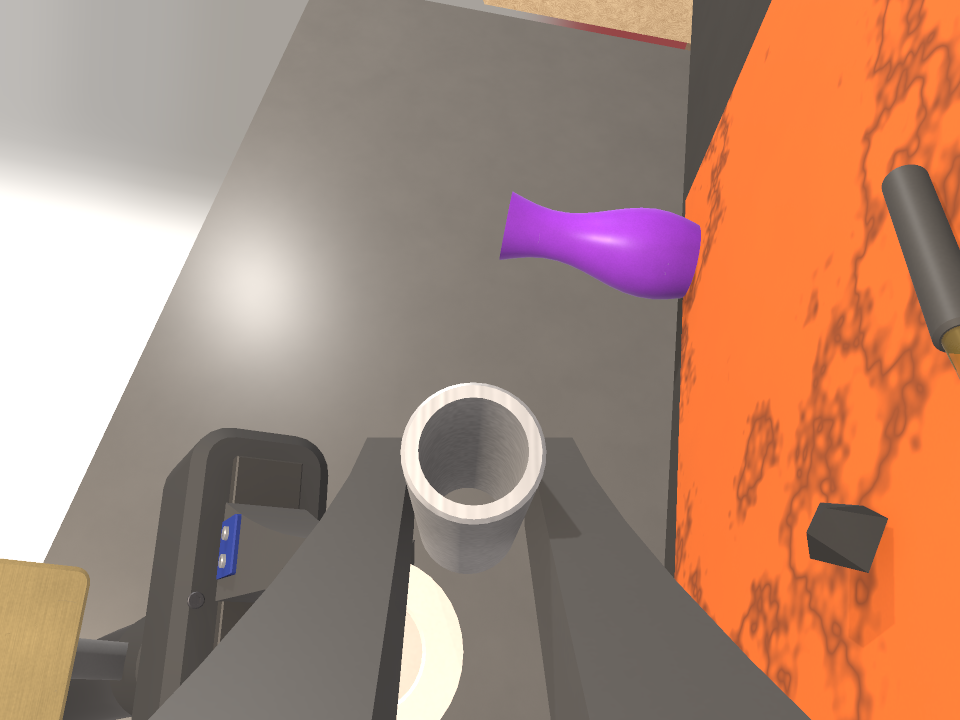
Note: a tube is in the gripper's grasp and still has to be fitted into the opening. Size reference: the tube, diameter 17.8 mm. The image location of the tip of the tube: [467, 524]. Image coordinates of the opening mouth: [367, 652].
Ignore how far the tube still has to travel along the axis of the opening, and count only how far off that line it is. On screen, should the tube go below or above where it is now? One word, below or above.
below
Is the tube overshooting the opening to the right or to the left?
right
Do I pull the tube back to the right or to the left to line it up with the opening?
left
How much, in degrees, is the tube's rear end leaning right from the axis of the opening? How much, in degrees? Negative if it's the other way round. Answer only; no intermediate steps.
0.0
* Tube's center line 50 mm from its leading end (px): [473, 456]
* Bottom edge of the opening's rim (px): [364, 712]
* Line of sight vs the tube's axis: 9.6°
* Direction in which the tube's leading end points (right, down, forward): [-0.03, 0.36, 0.93]
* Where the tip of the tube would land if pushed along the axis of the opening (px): [467, 524]
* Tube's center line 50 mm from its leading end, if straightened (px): [473, 456]
